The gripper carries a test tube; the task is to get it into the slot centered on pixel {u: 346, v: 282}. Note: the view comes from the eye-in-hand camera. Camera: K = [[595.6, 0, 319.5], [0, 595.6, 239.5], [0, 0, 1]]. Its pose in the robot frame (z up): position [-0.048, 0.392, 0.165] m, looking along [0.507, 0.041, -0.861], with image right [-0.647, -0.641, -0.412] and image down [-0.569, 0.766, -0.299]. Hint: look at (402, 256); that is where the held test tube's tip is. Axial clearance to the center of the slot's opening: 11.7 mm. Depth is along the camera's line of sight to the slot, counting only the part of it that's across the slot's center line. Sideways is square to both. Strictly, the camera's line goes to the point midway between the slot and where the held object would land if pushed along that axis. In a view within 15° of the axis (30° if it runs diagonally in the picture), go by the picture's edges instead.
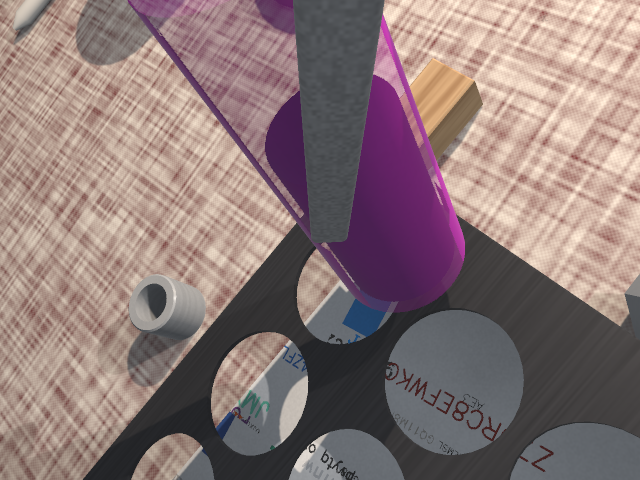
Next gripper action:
Swing the test tube's tail end 10° down in the image, pivoting on its tip. Move the test tube 12 mm down in the image and 15 mm away from the camera. Then slide it straight in.

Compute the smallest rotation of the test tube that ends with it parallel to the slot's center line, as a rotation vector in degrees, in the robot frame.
[-10, 0, 1]

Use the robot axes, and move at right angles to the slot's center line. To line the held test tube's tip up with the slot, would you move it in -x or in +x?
+x

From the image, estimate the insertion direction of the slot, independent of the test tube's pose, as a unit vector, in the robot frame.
[-0.13, 0.00, -0.99]

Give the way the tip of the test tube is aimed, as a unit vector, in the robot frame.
[-0.13, 0.18, -0.98]

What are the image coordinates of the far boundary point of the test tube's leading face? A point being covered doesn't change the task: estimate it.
(364, 229)

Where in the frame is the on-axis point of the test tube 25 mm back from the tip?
(364, 187)

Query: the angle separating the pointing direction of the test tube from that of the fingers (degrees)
23°

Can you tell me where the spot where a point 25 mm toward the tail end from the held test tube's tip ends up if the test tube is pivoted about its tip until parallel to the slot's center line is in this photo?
(347, 206)

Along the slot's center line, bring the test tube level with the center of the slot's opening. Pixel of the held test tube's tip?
(422, 274)
